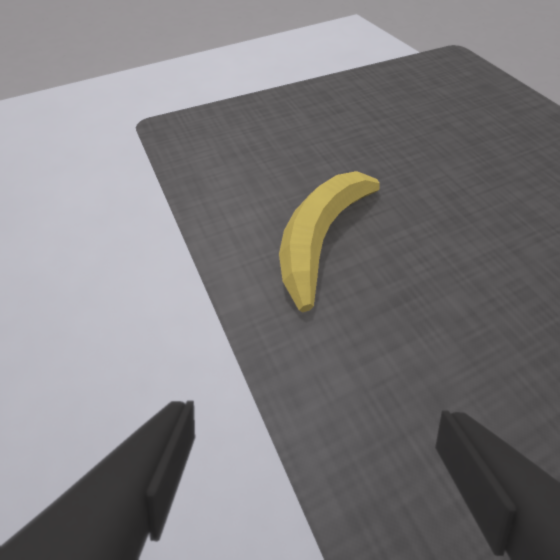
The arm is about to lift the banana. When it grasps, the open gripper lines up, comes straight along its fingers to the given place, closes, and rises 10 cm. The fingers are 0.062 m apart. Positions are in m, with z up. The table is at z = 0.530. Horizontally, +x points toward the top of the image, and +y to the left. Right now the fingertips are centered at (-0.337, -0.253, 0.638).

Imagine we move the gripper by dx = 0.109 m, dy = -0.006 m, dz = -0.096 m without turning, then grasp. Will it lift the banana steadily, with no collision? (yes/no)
no
